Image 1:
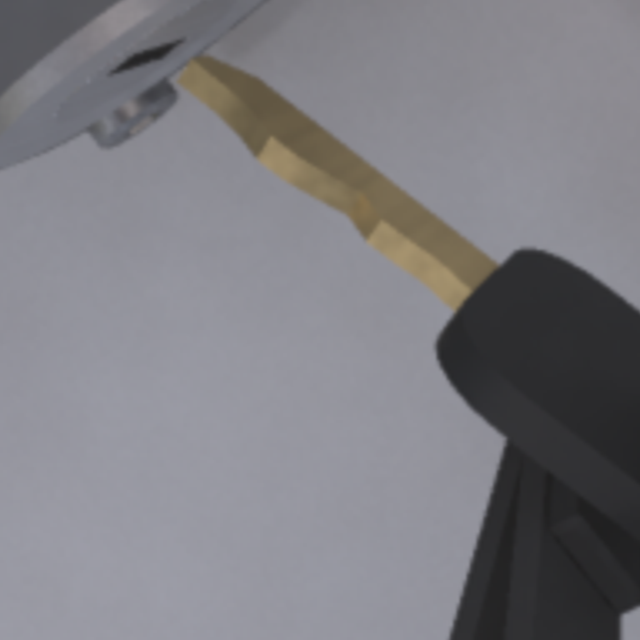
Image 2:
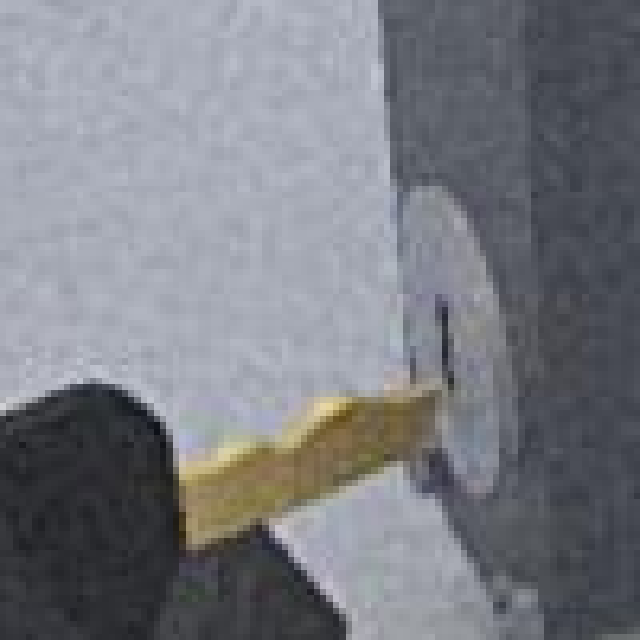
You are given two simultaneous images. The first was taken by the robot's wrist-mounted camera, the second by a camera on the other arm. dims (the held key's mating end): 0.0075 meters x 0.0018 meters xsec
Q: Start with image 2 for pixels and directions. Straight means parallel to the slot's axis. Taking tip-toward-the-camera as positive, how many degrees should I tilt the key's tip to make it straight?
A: 15 degrees
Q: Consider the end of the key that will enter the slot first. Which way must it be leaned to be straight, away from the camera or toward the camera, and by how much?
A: Toward the camera, 15°
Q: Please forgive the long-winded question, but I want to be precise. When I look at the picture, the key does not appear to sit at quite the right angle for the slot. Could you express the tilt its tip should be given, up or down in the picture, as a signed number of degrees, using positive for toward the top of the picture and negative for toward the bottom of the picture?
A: -10°
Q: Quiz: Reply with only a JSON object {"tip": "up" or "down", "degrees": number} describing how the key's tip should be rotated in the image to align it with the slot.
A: {"tip": "down", "degrees": 10}
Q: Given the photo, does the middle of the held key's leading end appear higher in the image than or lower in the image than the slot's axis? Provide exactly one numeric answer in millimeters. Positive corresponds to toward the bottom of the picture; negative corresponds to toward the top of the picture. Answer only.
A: +4
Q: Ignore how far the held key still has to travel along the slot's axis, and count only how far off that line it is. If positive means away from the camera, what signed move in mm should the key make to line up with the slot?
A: -3 mm
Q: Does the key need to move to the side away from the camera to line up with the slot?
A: No
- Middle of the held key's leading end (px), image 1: [191, 67]
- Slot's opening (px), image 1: [148, 55]
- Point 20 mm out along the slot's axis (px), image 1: [347, 325]
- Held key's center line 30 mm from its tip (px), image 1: [569, 361]
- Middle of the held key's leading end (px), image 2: [431, 397]
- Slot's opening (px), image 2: [446, 343]
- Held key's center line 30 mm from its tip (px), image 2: [87, 551]
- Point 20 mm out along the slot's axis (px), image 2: [187, 402]
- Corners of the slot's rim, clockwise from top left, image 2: [437, 288], [448, 303], [455, 397], [444, 382]
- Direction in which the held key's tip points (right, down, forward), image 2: [0.78, -0.38, 0.50]
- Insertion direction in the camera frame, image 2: [0.93, -0.23, 0.28]
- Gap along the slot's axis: 1 mm
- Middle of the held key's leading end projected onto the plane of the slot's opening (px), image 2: [449, 392]
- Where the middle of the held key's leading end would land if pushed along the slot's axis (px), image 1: [176, 48]
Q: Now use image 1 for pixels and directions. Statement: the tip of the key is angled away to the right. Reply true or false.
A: false
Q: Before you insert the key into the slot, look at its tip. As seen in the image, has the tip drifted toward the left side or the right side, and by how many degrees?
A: The left side, 16 degrees
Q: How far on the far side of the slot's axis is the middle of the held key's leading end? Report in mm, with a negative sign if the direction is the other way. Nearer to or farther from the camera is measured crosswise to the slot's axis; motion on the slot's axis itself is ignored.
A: +4
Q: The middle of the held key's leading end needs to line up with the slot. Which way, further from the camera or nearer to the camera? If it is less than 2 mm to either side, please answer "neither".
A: Nearer
